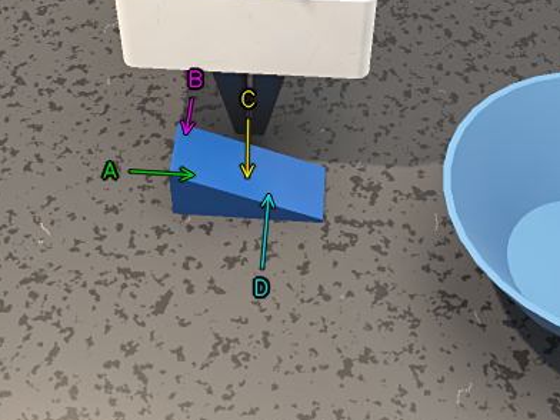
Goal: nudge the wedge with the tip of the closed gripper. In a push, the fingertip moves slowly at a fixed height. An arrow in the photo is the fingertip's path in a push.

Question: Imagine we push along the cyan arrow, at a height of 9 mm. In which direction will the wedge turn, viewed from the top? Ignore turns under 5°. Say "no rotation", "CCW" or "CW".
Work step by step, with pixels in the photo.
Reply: The push goes from (262, 268) to (268, 195).
In the photo, it goes mostly up.
The center of mass is at (229, 177).
The push's line passes right of the center of mass.
Pushing up, right of the center of mass, turns it counterclockwise.
Answer: CCW
